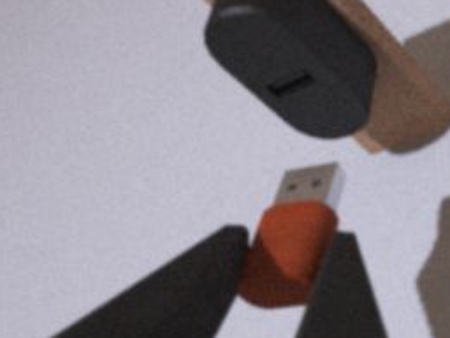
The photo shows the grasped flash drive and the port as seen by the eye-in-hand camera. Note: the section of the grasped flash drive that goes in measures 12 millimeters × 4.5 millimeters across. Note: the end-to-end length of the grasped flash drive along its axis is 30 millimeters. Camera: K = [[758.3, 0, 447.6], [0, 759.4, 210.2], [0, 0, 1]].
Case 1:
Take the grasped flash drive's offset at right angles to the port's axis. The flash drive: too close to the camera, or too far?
Too close
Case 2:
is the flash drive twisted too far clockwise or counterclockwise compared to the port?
clockwise
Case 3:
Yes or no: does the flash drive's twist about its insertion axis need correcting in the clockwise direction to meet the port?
No
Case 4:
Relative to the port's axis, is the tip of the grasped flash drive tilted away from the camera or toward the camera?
Away
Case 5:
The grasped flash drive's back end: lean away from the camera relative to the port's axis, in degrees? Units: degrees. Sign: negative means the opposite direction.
-7
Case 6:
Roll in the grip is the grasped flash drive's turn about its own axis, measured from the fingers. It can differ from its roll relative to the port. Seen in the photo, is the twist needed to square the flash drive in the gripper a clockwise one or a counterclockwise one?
It's a clockwise twist.
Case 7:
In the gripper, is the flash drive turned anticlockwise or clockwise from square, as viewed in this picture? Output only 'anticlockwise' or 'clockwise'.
anticlockwise
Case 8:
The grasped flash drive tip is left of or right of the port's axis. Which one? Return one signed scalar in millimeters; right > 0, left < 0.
9
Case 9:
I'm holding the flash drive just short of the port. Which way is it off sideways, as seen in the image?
Right.
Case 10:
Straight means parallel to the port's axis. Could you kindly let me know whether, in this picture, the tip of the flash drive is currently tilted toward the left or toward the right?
The tip is tilted toward the right.
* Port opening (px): (291, 84)
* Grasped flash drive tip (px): (315, 173)
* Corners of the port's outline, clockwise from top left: (264, 86), (304, 68), (318, 81), (278, 99)
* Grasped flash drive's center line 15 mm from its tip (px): (297, 229)
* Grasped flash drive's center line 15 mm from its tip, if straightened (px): (303, 236)
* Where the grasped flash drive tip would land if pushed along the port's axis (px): (337, 64)
